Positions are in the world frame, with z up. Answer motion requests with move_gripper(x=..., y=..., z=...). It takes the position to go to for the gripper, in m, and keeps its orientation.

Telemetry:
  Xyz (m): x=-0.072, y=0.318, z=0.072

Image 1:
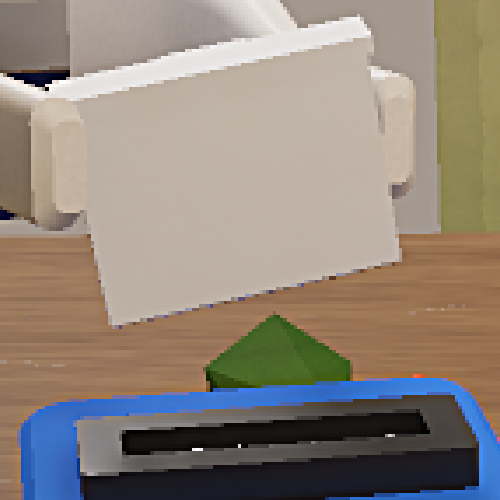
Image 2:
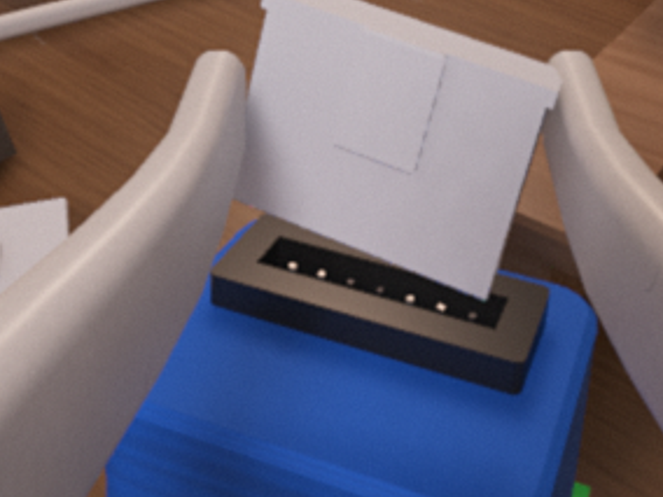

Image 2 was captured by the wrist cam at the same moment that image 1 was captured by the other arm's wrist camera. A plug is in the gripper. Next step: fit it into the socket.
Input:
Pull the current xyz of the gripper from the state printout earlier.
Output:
x=-0.072, y=0.318, z=0.072

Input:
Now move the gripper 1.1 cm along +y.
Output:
move_gripper(x=-0.072, y=0.329, z=0.072)
